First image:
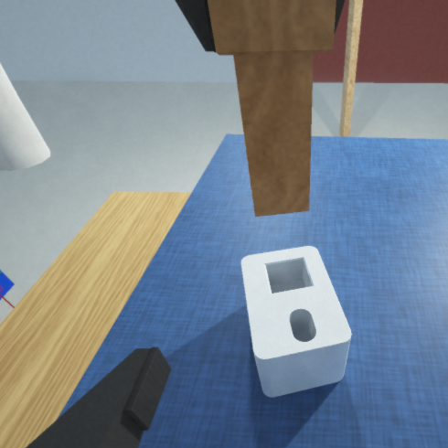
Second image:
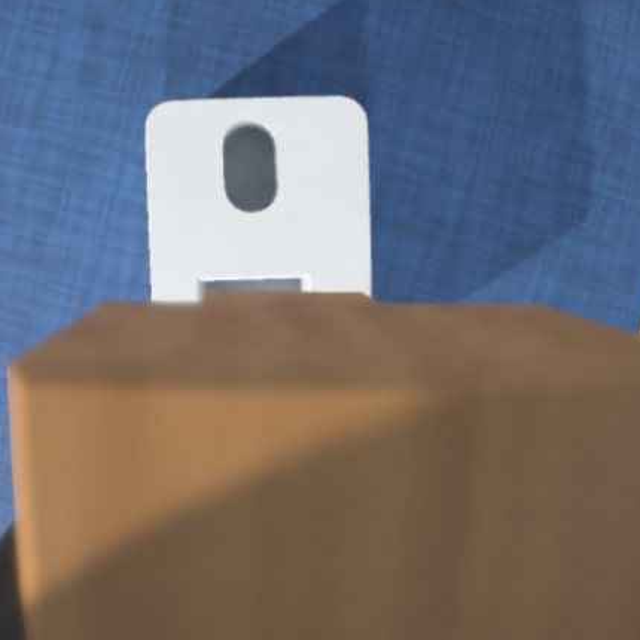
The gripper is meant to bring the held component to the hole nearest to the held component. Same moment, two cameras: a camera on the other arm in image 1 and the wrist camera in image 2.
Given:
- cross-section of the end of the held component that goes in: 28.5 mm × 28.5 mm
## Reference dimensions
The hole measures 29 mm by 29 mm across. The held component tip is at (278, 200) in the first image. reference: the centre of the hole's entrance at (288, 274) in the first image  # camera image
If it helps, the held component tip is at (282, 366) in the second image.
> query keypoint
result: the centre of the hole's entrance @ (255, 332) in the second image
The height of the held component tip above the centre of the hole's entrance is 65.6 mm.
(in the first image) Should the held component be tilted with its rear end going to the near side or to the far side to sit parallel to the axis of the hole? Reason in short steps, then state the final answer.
If it were straight, the held component would be seen about 58° from end-on
It's seen about 56° from end-on
Its rear end leans 58 - 56 = 2° to the near side, so its tip points to the far side
Final answer: Far side

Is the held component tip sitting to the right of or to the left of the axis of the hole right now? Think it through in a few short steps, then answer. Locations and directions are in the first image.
Tip at (278, 200), hole at (288, 274)
Gap along the axis ≈ 65.6 mm
Pushed straight in, it lands at (284, 280)
Its miss has a component of 3.9 px left
Scale that way ≈ 1.4 px/mm
Offset = 3.9 / 1.4 = 2.8 mm
Final answer: Left

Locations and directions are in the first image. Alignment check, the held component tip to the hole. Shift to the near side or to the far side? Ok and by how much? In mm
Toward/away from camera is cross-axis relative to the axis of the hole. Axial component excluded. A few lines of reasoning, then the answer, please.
Tip at (278, 200), hole at (288, 274)
Gap along the axis ≈ 65.6 mm
Pushed straight in, it lands at (284, 280)
Its miss has a component of 6.1 px to the near side
Scale that way ≈ 1.01 px/mm
Offset = 6.1 / 1.01 = 6.0 mm
Final answer: Far side, 6.0 mm
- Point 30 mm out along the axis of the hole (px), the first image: (286, 242)
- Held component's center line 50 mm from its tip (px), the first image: (273, 102)
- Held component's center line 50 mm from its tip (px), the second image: (304, 444)
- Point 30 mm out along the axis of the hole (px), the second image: (258, 355)
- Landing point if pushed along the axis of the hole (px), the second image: (268, 311)
